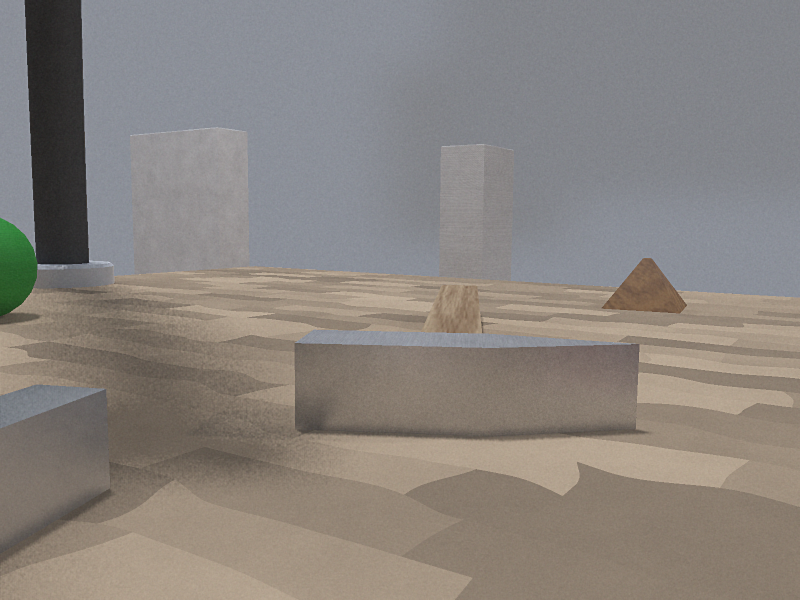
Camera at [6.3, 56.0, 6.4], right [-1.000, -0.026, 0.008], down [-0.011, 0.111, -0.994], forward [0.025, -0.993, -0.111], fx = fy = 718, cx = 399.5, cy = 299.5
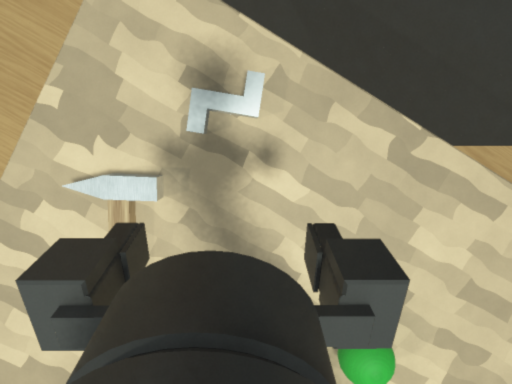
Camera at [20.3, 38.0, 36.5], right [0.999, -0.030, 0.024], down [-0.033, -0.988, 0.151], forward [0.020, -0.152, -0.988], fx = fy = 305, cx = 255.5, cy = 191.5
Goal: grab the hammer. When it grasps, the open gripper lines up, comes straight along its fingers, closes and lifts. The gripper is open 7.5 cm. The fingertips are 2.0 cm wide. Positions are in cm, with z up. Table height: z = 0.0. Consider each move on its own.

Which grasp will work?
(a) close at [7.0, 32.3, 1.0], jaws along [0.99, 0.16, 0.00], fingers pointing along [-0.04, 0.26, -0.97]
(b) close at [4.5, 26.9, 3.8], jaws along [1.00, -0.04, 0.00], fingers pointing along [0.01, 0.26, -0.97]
(a)

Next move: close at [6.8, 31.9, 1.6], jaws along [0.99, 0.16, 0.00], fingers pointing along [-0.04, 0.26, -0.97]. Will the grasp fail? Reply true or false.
false

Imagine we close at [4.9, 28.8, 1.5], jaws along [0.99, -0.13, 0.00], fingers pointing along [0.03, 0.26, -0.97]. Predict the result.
It's held firmly, and lifts cleanly.

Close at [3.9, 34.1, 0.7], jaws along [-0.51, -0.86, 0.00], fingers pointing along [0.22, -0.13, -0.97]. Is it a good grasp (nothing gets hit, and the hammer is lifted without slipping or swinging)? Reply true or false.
true
